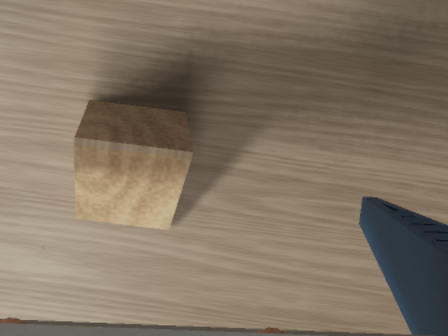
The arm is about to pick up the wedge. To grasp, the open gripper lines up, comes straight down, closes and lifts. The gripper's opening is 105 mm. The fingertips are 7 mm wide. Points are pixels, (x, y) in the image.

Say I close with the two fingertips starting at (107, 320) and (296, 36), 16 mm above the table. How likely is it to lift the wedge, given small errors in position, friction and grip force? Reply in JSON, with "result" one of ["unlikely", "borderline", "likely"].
{"result": "unlikely"}
